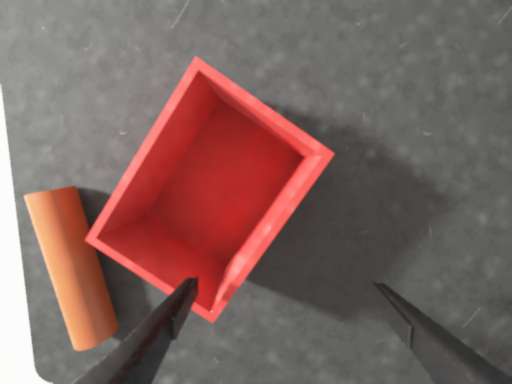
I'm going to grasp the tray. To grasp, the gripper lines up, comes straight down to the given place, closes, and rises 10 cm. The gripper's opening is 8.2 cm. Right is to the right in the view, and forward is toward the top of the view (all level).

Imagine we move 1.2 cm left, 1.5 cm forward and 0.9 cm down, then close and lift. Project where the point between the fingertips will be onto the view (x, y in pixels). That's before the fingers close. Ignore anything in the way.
(258, 249)

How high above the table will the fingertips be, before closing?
5.5 cm

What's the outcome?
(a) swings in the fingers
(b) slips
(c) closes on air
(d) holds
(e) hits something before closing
d

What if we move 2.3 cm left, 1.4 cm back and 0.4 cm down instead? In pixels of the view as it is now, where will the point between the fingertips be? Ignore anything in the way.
(236, 308)

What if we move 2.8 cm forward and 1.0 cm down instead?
(282, 225)

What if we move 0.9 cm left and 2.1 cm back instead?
(265, 327)

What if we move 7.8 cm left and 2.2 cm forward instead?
(121, 241)

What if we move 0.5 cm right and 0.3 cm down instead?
(292, 284)

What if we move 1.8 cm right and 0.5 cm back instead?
(320, 296)

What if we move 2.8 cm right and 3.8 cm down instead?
(324, 257)

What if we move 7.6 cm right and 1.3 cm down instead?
(427, 277)
